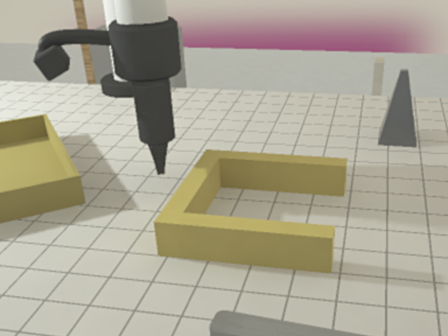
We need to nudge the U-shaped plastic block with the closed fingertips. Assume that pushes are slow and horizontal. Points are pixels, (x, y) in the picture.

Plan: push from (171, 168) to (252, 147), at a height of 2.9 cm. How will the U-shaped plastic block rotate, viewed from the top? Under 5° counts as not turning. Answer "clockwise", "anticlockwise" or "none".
clockwise
